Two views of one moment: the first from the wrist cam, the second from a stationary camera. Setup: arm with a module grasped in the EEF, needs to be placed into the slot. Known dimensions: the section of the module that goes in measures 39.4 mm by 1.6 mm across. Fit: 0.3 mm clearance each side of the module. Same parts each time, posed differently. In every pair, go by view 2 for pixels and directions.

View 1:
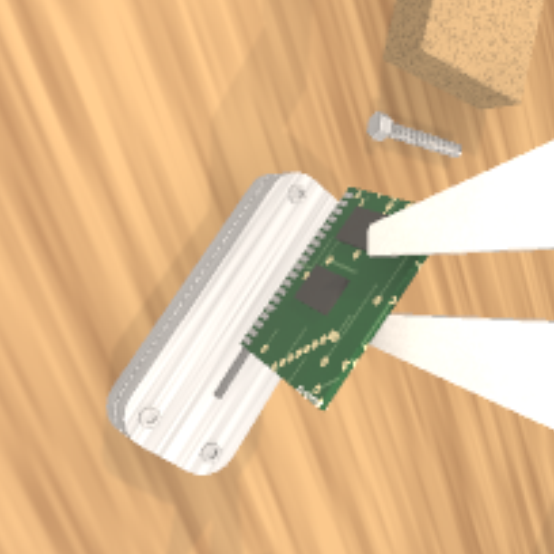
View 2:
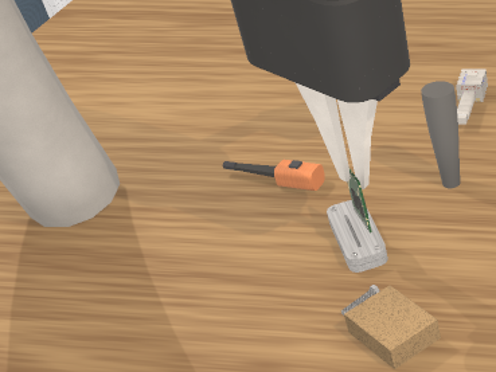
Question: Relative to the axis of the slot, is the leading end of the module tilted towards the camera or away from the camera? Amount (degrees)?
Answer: 10 degrees towards

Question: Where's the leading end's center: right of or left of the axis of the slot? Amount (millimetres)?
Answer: 8 mm right

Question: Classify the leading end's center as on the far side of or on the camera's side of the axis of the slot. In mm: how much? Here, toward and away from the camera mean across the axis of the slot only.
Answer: 9 mm to the camera's side
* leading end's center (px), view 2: (362, 221)
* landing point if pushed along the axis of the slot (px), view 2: (366, 235)
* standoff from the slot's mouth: 13 mm

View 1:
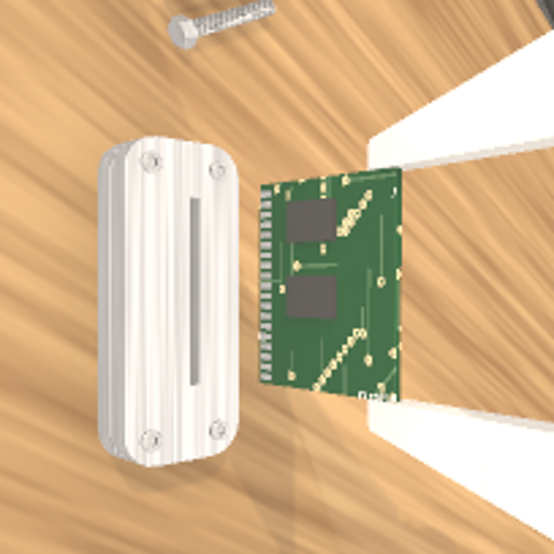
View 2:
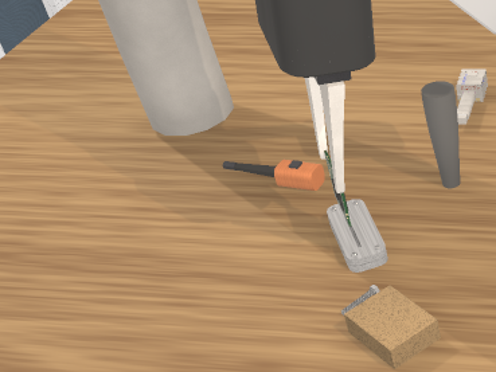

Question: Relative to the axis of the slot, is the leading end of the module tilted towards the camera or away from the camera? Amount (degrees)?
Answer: 0 degrees

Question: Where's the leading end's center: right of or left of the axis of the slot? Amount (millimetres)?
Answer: 3 mm left

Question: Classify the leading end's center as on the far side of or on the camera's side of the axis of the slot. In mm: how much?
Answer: 2 mm to the camera's side
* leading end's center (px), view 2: (343, 210)
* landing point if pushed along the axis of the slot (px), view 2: (348, 233)
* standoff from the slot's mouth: 19 mm

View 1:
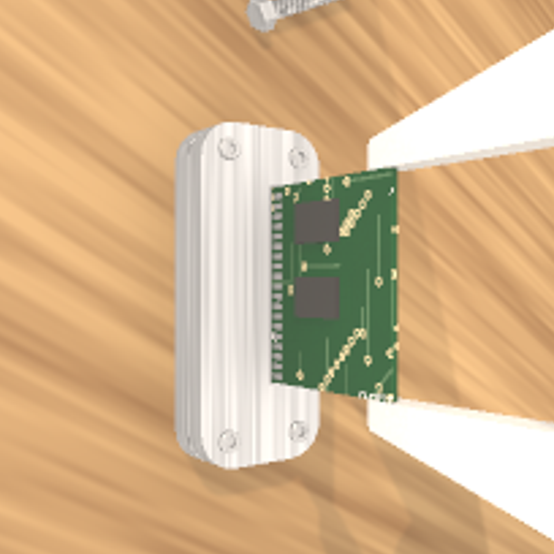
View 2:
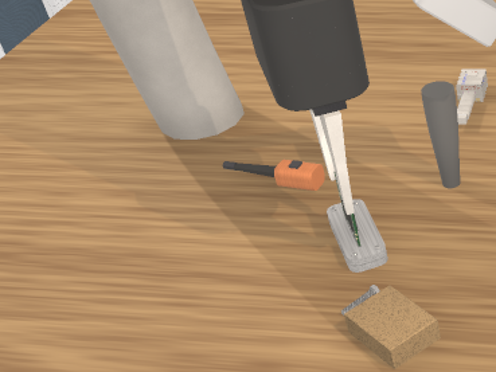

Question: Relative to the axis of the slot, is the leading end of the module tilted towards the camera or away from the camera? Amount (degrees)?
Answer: 0 degrees

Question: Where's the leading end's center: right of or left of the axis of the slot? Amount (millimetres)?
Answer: 0 mm

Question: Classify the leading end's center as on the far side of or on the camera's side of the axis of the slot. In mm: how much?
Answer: 0 mm
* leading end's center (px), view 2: (352, 230)
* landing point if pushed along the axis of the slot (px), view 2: (352, 230)
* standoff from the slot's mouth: 0 mm

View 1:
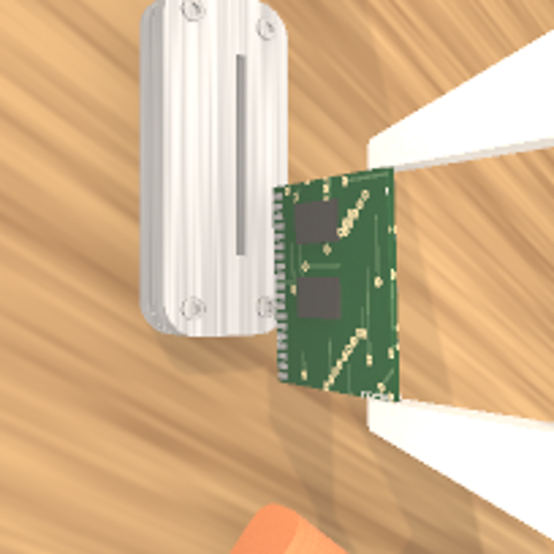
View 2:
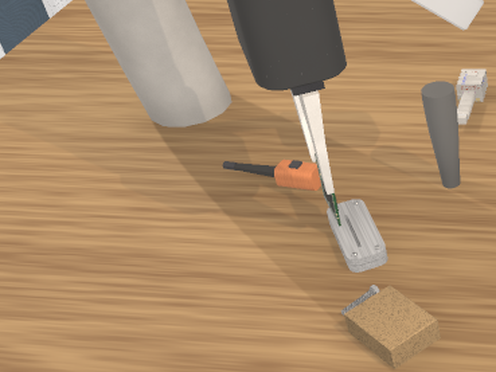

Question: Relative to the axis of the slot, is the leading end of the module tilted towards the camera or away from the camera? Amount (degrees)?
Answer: 0 degrees

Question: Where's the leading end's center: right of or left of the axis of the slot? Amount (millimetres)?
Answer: 10 mm left

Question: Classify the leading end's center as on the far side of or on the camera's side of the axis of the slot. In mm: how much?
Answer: 25 mm to the far side
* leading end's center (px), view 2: (332, 211)
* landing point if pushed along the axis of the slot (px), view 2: (333, 213)
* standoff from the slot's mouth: 2 mm
